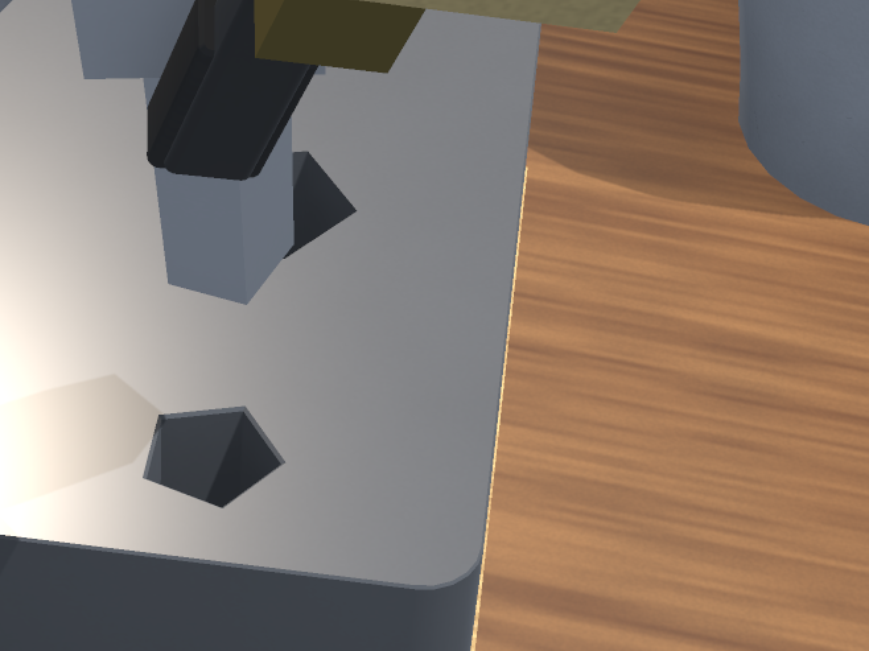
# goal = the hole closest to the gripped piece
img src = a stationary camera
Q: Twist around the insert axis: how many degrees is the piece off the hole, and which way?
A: 9°, counterclockwise

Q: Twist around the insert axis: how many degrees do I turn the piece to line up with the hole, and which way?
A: 9°, clockwise

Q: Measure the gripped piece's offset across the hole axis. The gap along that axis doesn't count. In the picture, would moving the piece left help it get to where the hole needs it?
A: Yes

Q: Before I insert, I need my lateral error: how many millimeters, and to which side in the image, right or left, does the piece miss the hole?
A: 1 mm, right

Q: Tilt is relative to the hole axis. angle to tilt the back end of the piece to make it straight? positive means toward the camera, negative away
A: -23°

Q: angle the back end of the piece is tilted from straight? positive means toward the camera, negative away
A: +23°

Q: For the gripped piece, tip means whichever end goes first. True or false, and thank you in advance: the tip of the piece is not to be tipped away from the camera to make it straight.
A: True

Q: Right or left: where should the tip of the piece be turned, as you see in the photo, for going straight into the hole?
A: left

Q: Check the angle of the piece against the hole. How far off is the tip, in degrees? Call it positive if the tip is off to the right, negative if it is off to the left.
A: +3°
